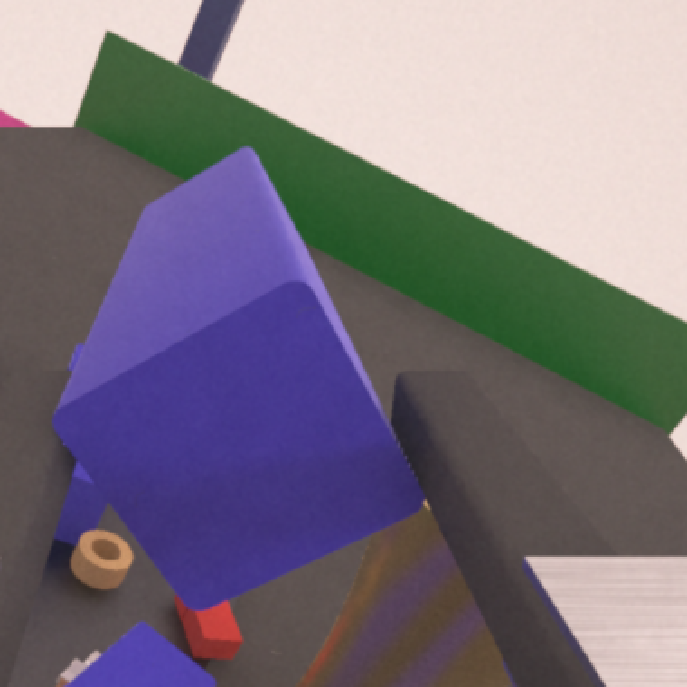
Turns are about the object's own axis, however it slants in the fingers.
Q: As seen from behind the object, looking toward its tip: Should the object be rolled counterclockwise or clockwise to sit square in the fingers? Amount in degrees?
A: 30.4° clockwise
